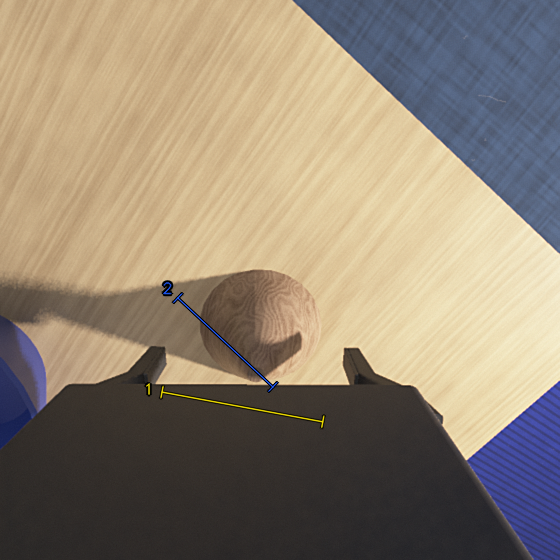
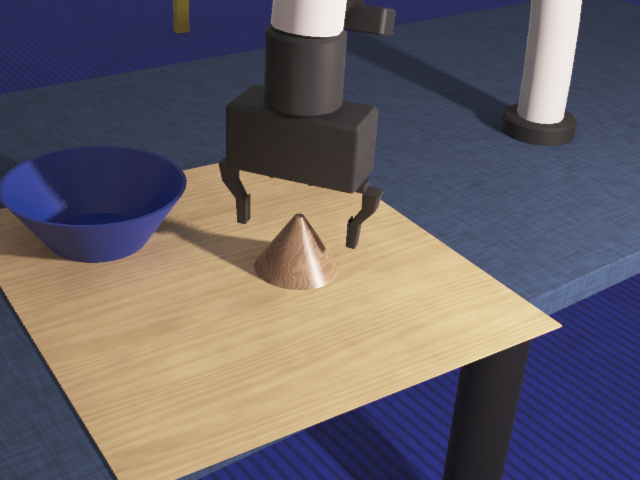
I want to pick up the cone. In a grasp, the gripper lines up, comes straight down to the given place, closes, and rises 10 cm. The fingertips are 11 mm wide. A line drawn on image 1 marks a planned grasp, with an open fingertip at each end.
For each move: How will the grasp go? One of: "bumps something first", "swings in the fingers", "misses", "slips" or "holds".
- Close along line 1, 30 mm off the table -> misses
